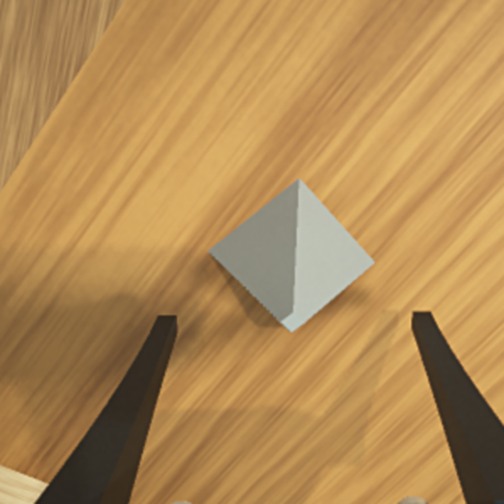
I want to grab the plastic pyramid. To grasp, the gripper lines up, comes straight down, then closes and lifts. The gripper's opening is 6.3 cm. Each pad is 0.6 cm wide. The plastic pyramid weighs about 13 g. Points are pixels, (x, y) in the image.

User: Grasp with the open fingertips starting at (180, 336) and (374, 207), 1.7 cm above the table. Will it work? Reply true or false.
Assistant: true
